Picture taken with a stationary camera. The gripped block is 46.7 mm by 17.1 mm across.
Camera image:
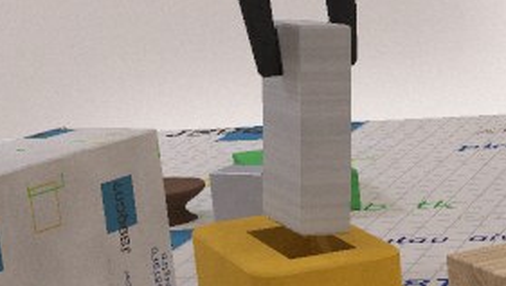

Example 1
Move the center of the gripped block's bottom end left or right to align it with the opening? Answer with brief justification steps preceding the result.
Bottom at [305, 225], opening at [299, 239]
Gap along the axis ≈ 5.2 mm
Pushed straight in, it lands at [307, 240]
Its miss has a component of 7.5 px right
Scale that way ≈ 2.92 px/mm
Offset = 7.5 / 2.92 = 2.6 mm
Answer: left

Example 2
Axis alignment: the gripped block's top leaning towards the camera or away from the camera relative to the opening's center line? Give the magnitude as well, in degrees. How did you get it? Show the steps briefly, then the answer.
If it were straight, the gripped block would be seen about 78° from end-on
It's seen about 81° from end-on
Its top leans 81 - 78 = 3° away from the camera, so its bottom points towards the camera
Answer: away, 3°

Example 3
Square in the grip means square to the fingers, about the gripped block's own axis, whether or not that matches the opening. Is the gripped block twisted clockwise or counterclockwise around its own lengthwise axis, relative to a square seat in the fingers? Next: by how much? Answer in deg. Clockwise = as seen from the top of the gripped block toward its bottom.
counterclockwise, 3°

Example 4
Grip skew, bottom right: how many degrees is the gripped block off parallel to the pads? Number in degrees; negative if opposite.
-7

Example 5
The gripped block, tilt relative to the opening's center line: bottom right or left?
left
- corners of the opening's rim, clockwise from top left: [245, 231], [308, 221], [357, 248], [290, 259]
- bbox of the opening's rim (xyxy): [245, 221, 357, 259]
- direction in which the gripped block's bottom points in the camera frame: [-0.01, 0.98, 0.21]
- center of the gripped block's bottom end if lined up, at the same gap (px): [298, 225]
